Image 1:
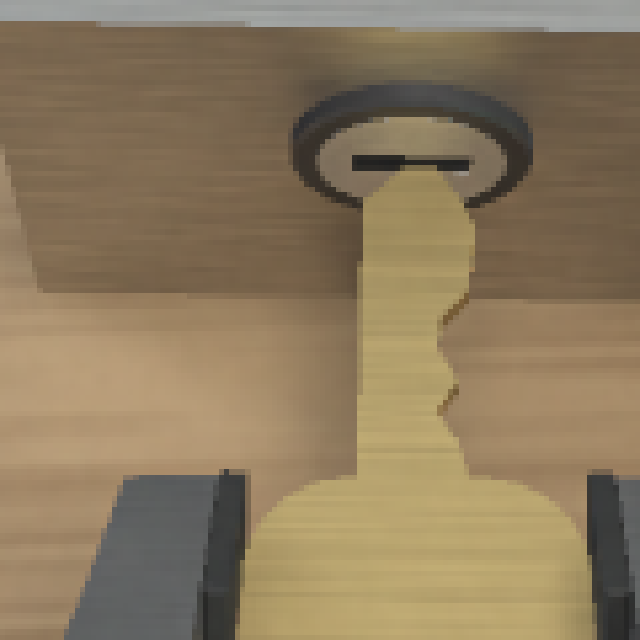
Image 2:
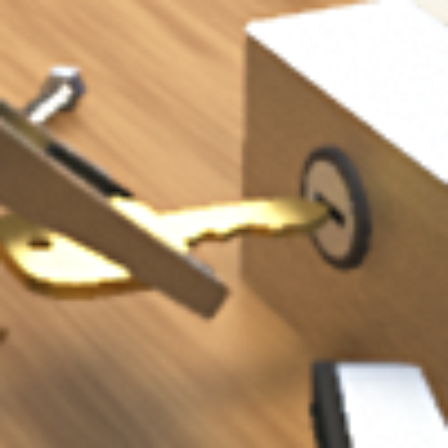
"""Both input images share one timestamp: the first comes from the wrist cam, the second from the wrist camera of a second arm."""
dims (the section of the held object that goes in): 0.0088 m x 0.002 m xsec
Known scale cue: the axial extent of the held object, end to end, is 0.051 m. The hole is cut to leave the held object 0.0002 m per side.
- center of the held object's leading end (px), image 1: [419, 175]
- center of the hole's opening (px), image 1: [411, 163]
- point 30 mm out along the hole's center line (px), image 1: [406, 525]
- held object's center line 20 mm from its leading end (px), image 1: [418, 406]
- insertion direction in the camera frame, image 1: [0.01, -0.88, 0.47]
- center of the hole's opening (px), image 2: [329, 209]
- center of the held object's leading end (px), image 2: [325, 212]
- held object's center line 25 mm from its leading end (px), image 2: [175, 234]
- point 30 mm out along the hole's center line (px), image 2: [148, 246]
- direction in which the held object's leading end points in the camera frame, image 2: [0.91, -0.11, 0.39]
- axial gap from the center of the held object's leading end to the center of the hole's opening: 1.1 mm
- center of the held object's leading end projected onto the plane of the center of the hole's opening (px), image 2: [331, 211]
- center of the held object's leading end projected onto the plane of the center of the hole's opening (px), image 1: [419, 163]
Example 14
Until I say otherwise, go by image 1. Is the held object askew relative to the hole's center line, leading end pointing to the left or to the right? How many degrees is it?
0°
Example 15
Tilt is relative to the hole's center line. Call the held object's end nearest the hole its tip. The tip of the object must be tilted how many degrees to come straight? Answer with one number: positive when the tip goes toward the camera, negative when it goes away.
+3°
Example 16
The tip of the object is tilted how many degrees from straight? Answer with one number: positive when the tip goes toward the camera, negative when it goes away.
-3°
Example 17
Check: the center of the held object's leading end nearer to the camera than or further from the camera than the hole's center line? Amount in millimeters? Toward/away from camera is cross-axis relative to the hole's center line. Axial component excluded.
0.0 mm
